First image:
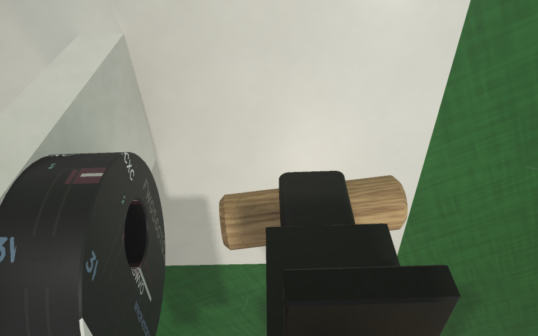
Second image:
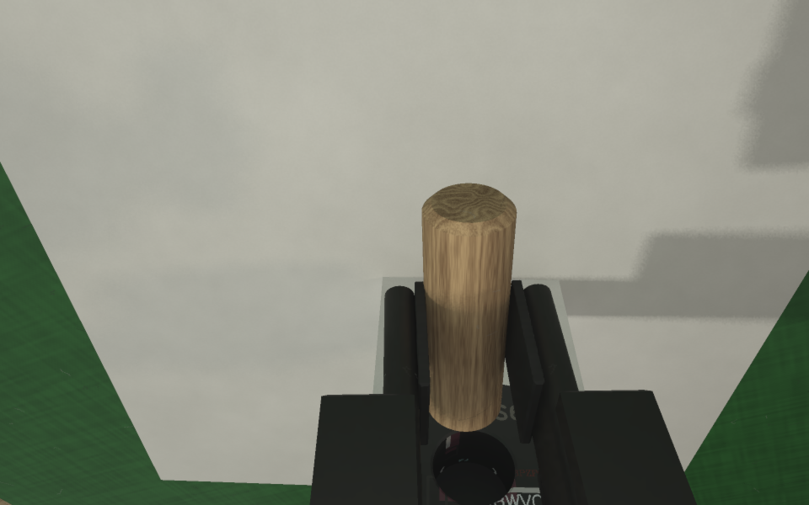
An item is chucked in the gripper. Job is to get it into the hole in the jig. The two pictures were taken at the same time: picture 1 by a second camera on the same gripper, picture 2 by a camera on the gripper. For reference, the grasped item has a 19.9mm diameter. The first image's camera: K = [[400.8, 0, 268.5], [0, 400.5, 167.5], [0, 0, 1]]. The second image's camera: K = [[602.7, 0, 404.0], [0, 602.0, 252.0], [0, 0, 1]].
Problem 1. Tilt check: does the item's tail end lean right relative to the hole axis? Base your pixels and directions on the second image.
no

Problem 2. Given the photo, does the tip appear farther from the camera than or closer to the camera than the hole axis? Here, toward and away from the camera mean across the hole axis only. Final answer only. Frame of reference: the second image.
closer

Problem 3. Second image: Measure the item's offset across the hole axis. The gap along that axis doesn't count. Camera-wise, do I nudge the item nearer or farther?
farther

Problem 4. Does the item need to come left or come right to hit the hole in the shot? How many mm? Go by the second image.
Right, 5 mm

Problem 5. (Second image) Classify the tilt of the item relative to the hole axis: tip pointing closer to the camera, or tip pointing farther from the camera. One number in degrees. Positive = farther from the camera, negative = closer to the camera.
-5

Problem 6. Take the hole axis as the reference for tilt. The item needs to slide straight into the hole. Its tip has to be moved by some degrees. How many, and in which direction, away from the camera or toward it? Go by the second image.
5 degrees, away from the camera.
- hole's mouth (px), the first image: [137, 233]
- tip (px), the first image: [222, 222]
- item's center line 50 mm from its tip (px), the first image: [359, 206]
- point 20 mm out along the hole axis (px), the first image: [191, 232]
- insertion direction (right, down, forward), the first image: [-1.00, 0.03, 0.01]
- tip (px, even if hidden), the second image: [463, 406]
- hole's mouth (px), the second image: [473, 465]
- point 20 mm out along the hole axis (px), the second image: [478, 428]
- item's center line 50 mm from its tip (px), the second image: [467, 257]
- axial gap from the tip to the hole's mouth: 32 mm
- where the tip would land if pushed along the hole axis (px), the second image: [457, 466]
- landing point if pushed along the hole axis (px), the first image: [134, 225]
